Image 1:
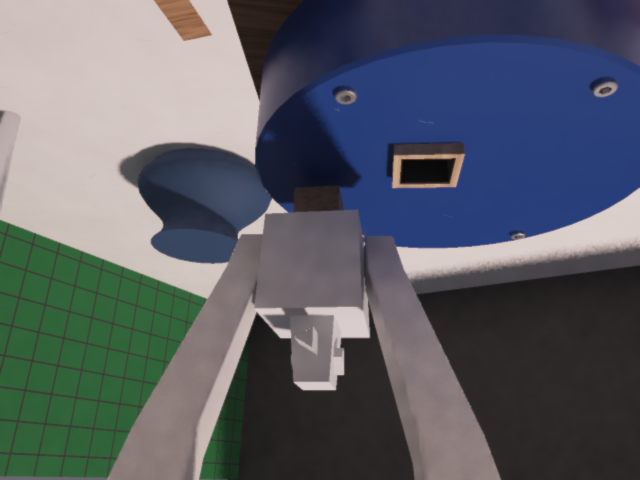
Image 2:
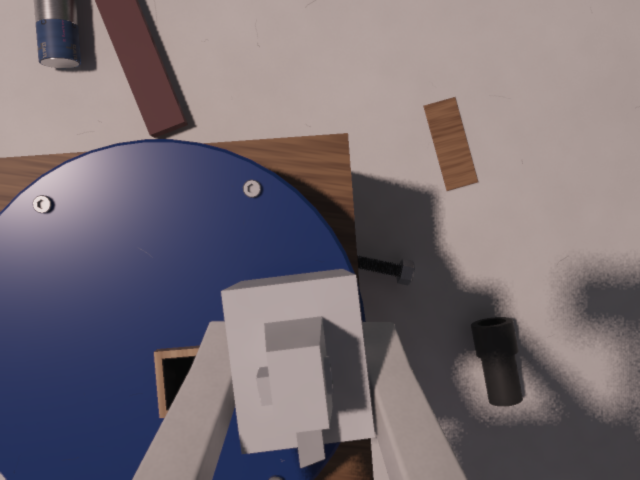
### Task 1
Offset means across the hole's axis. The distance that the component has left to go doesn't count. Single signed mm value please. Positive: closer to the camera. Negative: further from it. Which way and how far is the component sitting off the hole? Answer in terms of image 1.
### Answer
-14
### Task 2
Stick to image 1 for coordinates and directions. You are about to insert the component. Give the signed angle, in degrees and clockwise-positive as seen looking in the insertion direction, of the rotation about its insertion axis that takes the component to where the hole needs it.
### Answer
+2°
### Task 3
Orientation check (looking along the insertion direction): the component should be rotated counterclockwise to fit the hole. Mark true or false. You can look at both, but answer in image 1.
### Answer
False
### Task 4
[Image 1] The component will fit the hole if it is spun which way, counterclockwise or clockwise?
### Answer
clockwise
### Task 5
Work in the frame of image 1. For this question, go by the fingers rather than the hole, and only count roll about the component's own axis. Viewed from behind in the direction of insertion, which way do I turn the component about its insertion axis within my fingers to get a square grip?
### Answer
Clockwise
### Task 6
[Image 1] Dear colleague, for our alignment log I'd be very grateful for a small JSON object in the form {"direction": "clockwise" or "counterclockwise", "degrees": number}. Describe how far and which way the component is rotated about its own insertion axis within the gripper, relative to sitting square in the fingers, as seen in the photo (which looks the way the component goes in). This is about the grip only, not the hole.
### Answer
{"direction": "counterclockwise", "degrees": 7}
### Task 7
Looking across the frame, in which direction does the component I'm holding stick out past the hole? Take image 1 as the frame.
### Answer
To the left.
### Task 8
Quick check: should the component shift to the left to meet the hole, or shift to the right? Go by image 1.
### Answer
It should shift to the right.
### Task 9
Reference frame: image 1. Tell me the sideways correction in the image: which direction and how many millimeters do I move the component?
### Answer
Right, 33 mm
